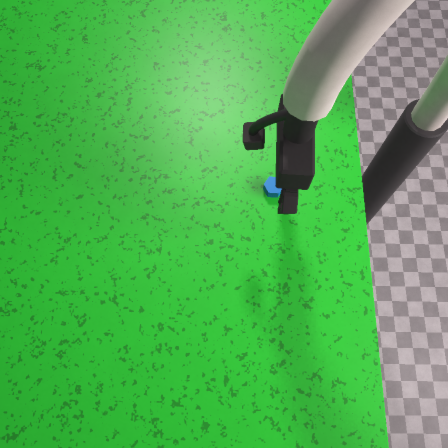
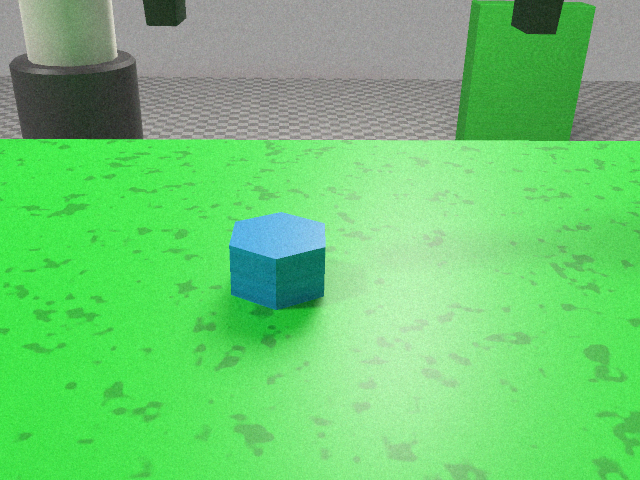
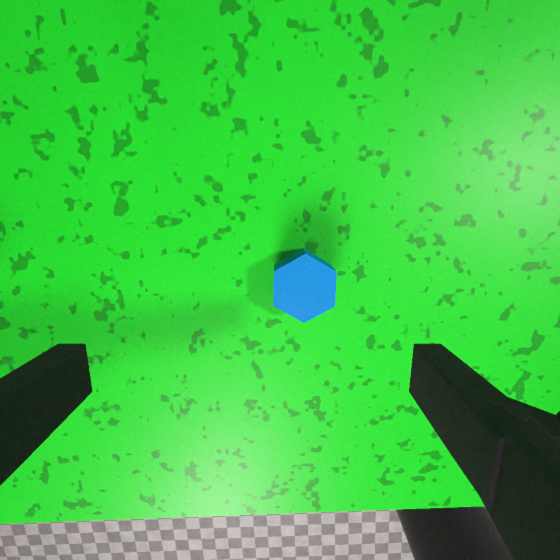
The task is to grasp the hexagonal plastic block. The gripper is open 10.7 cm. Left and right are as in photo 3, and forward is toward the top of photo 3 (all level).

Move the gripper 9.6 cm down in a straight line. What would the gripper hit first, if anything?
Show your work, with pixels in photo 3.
Path of the gripper's tip: [250, 368] to [263, 291]
Height above the table: 9.0 cm to -0.6 cm
After 9.0 cm, a finger hits the table at [171, 280].
Answer: The table
